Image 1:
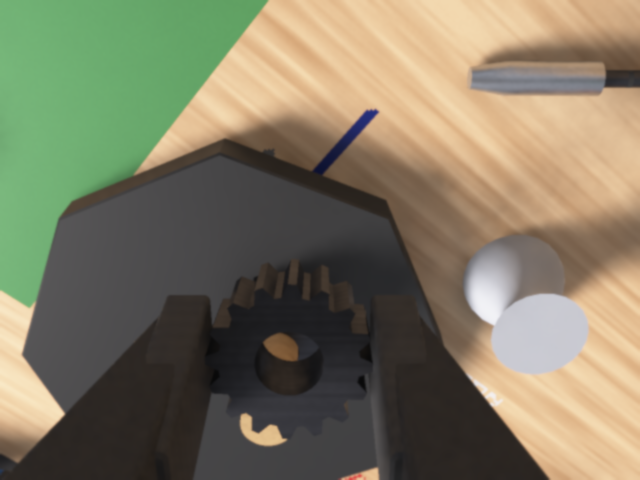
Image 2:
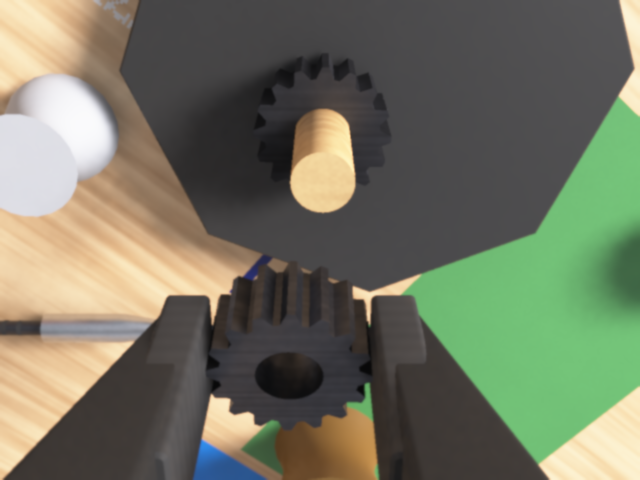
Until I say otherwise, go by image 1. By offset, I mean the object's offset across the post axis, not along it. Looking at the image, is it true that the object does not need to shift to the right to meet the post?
Yes
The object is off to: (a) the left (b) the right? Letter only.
b
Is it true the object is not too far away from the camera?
Yes
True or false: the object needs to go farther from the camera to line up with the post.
True
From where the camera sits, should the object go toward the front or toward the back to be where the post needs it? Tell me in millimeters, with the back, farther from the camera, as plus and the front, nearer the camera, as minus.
+23 mm
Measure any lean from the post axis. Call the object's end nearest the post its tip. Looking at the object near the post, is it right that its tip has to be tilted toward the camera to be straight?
Yes
